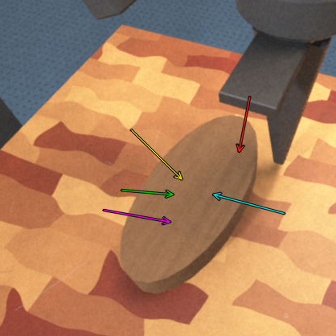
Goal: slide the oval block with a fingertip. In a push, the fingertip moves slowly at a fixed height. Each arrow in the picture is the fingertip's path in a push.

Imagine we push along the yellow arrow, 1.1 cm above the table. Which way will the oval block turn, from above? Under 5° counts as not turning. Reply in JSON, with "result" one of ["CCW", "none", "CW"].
{"result": "none"}
